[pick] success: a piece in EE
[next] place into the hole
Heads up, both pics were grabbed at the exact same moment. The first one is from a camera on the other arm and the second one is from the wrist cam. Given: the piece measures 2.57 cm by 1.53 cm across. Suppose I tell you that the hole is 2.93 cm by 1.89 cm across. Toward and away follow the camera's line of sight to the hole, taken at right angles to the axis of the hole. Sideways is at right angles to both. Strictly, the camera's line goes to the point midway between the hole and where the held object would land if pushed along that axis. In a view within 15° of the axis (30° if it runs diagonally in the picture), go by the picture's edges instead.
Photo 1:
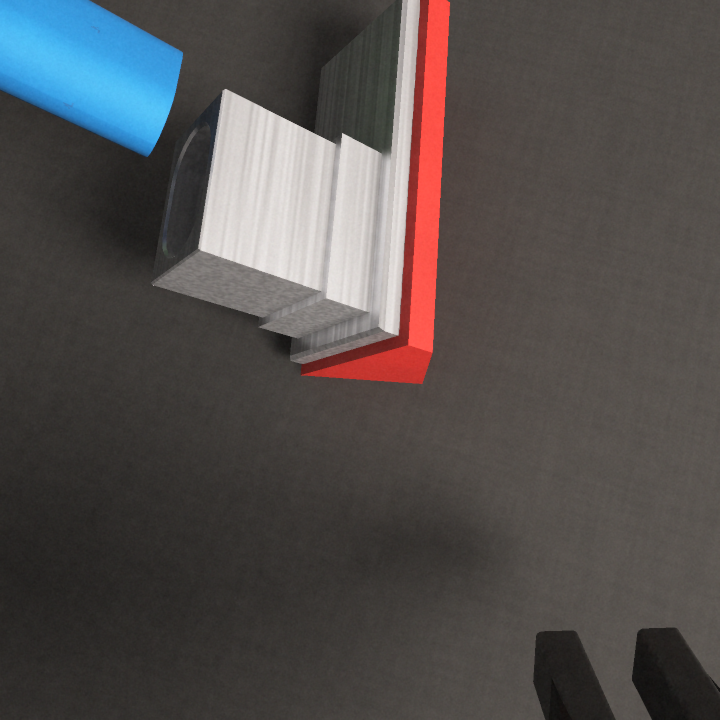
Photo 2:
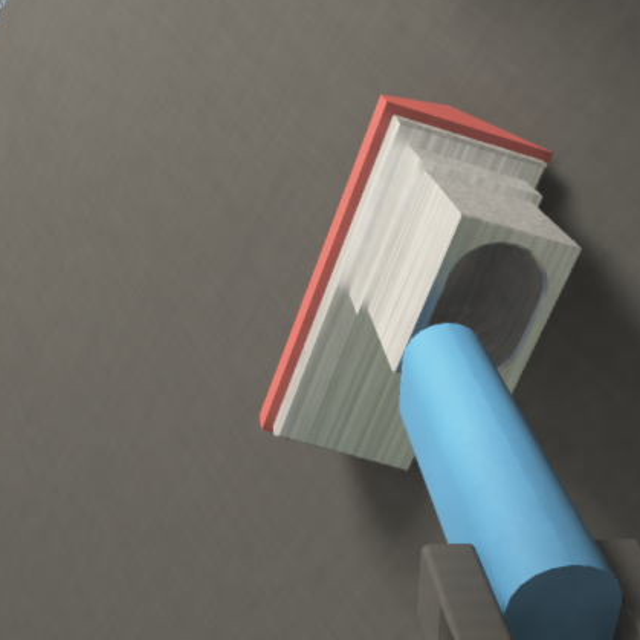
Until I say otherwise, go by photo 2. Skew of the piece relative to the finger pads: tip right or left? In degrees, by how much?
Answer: 2 deg left
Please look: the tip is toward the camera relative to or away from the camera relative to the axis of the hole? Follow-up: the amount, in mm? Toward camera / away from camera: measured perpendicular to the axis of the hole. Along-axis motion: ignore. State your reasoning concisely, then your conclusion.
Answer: Photo 2: tip at [440, 380], hole at [485, 312]
Photo 1: tip at [164, 103], hole at [185, 189]
Let g be the gap along the axis, d the offset away from photo 2's camera, and s the offset to the right in photo 2
s ≈ -14.0 mm
In photo 2 it looks 6.3 mm out along the axis: 0.52 g + 0.85 d + 0.06 s = 6.3
In photo 1 it looks 9.0 mm out along the axis: 0.96 g + 0.28 d + 0.06 s = 9.0
Solving: g = 9.5 mm, d = 2.6 mm
Answer: 2.6 mm away
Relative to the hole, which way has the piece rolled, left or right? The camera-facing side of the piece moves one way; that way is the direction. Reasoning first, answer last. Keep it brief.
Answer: Across its tip, its midline runs from [400, 382] to [480, 378]
Matched to the hole, that would run from [403, 371] to [477, 388]
So it's rolled about 19° left
Answer: Left
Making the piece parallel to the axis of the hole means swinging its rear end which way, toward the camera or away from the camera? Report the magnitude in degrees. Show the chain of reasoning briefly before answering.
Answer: Tip at [440, 380]
50 mm back along its center line: [544, 604]
If it were straight, that would be at [536, 574]
The difference has a component of 33.1 px away from the camera
At about 5.87 px/mm, that's 33.1 / 5.87 = 5.6 mm
Its rear end leans asin(5.6 / 50) = 6° that way, so its tip points toward the camera
Answer: 6 deg toward
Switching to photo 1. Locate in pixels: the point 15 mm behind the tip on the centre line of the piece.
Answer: [87, 64]
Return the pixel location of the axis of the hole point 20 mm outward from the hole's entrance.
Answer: [88, 151]
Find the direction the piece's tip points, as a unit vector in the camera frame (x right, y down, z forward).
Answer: [0.82, 0.30, 0.49]
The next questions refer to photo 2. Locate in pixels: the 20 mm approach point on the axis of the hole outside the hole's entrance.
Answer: [520, 363]
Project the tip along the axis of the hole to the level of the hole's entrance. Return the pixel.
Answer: [428, 355]
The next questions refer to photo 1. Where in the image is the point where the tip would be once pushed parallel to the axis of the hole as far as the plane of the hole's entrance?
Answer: [208, 124]
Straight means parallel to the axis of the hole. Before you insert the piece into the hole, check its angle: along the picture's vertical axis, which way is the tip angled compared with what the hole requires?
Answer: Down
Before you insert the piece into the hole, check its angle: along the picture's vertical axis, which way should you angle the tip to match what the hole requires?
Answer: Up
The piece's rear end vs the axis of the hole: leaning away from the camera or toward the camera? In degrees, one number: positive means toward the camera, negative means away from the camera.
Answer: -6
